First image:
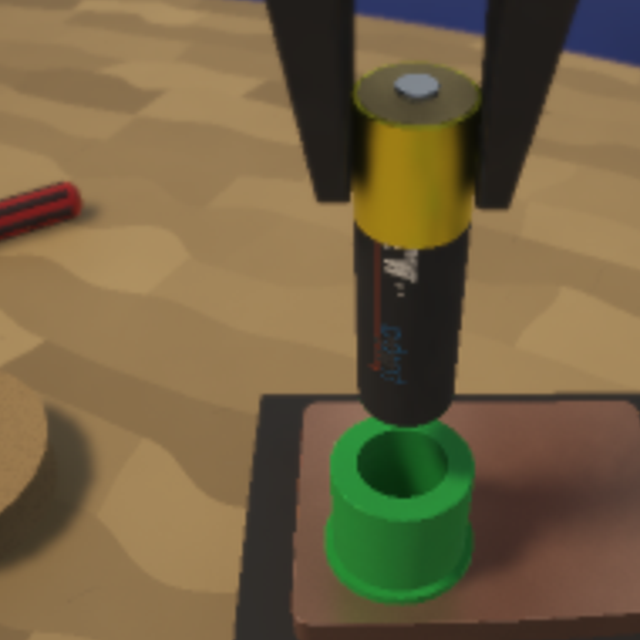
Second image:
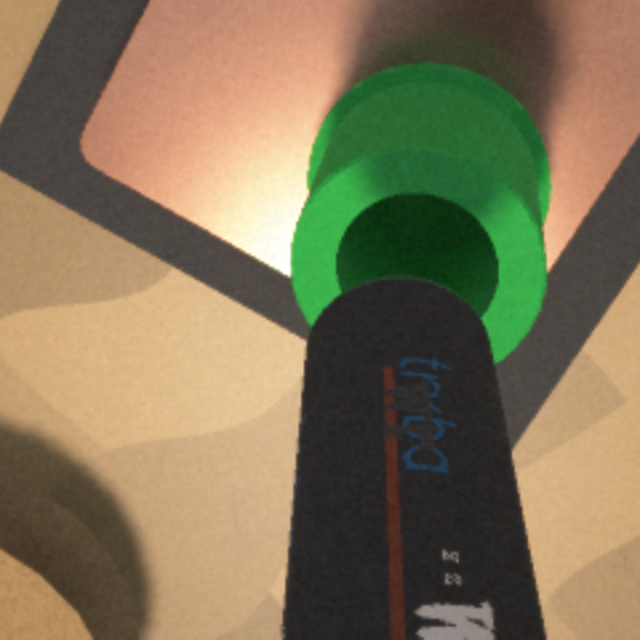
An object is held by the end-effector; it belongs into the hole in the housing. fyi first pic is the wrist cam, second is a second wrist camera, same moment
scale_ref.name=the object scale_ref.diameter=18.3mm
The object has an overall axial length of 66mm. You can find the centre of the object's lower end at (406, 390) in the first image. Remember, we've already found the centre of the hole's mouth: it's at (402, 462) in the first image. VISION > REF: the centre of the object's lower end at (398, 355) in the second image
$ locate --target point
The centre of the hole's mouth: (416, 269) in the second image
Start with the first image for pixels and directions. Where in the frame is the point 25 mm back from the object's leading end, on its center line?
(409, 297)
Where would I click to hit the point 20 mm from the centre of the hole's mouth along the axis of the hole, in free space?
(405, 392)
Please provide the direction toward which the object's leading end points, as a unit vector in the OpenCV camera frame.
[-0.03, 0.70, 0.72]
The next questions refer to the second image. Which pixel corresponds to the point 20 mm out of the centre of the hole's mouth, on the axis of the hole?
(404, 362)
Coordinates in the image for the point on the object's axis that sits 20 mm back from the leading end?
(405, 505)
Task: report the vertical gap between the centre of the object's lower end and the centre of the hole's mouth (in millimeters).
20 mm
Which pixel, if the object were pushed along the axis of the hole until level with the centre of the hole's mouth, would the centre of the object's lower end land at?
(411, 265)
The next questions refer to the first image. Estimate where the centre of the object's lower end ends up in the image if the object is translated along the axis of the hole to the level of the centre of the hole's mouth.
(402, 459)
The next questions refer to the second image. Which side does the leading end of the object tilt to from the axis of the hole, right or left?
left
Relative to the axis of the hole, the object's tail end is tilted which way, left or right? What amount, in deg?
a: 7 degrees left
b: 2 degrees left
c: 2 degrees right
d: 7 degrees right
d
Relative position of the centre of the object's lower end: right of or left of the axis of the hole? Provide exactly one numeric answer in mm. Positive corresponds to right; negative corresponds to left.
-1
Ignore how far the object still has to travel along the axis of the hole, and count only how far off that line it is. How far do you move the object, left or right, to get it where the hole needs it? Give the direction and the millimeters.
1 mm right
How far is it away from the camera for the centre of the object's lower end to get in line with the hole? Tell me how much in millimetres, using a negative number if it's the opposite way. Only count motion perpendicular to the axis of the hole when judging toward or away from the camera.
0
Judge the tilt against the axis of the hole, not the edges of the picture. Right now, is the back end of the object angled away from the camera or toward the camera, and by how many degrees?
Away from the camera, 4 degrees
